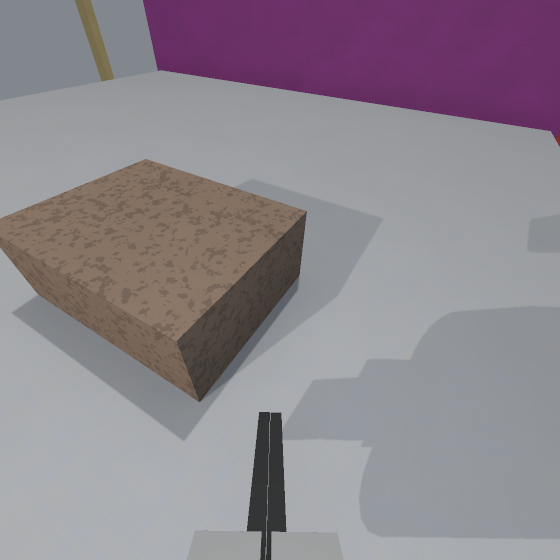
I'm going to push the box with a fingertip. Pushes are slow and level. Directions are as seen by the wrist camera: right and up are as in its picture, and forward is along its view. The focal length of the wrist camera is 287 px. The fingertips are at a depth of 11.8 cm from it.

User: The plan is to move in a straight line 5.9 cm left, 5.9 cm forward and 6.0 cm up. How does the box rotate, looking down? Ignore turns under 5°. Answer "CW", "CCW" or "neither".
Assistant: neither

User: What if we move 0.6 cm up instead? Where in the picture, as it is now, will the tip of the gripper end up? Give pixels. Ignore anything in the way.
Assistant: (269, 418)

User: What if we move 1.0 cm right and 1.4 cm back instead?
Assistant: (297, 452)

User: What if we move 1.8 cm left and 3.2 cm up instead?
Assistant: (226, 355)
